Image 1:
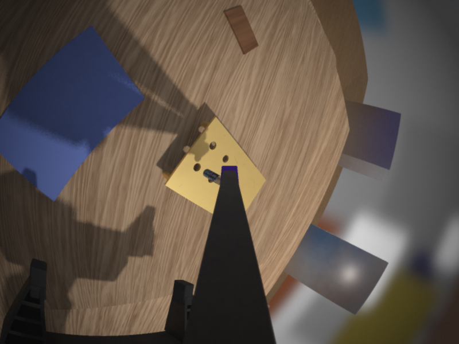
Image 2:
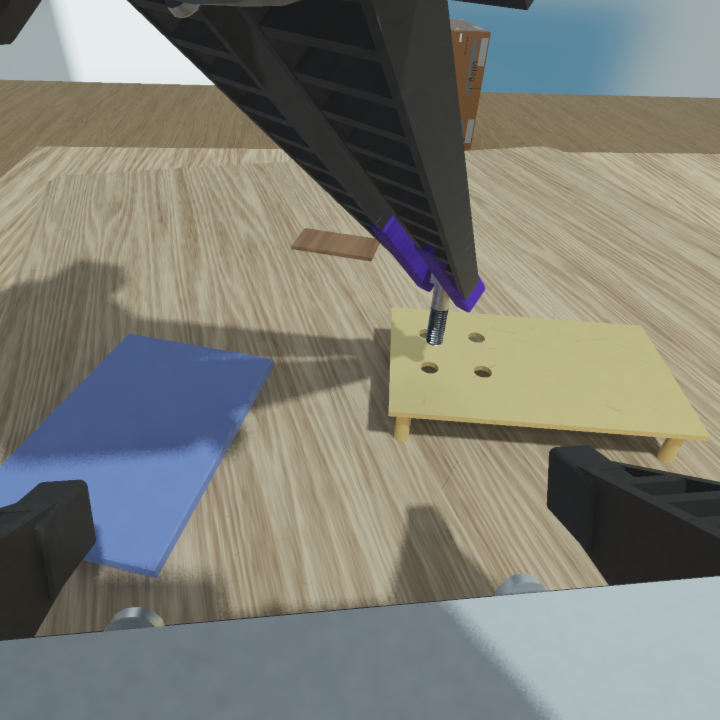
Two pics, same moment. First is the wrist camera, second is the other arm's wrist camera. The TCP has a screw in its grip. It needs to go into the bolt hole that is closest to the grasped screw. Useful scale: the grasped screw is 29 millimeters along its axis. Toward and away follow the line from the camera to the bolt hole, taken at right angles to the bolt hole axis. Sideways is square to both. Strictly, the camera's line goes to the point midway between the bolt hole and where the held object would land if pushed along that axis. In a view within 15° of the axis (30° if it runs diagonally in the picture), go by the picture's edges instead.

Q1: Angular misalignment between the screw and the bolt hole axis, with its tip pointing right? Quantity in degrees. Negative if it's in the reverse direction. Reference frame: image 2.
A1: 0

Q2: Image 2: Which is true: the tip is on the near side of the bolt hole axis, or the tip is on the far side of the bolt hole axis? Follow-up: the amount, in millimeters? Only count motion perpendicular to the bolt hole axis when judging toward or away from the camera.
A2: 0 mm
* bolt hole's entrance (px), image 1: [197, 167]
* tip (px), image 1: [206, 172]
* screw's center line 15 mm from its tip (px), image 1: [219, 180]
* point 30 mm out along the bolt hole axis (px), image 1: [223, 181]
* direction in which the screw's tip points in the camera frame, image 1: [-0.66, -0.32, 0.68]
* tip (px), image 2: [434, 341]
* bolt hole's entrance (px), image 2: [429, 367]
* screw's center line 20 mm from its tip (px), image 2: [442, 290]
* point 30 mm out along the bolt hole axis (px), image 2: [441, 295]
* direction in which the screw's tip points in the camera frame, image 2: [-0.05, 0.78, 0.63]
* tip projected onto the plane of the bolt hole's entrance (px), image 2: [429, 367]
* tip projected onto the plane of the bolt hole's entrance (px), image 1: [197, 167]
